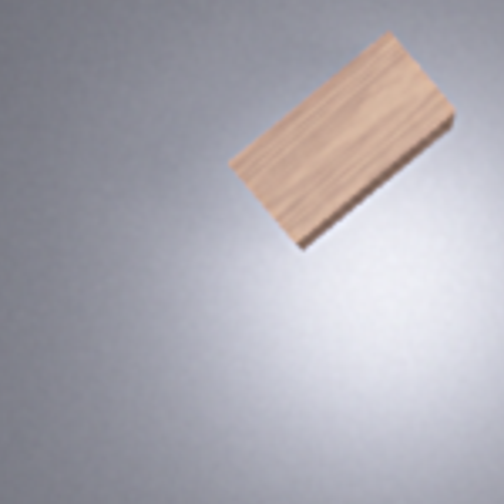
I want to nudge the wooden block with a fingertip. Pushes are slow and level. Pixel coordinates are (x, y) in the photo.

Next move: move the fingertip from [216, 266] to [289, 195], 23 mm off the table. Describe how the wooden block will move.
It slides along with almost no turn.
